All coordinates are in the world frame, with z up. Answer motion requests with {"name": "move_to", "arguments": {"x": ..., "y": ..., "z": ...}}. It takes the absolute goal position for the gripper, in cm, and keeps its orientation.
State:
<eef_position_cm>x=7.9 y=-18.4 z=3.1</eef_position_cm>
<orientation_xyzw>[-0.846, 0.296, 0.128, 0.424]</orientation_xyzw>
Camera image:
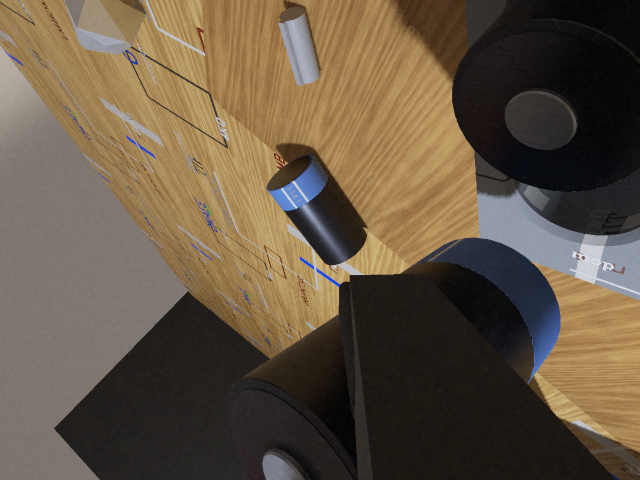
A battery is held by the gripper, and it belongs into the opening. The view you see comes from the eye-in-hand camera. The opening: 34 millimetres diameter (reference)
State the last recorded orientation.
[-0.846, 0.296, 0.128, 0.424]

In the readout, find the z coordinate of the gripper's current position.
3.1

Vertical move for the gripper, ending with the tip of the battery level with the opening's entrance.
{"name": "move_to", "arguments": {"x": 7.9, "y": -18.4, "z": -0.7}}

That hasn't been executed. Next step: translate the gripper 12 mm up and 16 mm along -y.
{"name": "move_to", "arguments": {"x": 7.9, "y": -20.0, "z": 4.3}}
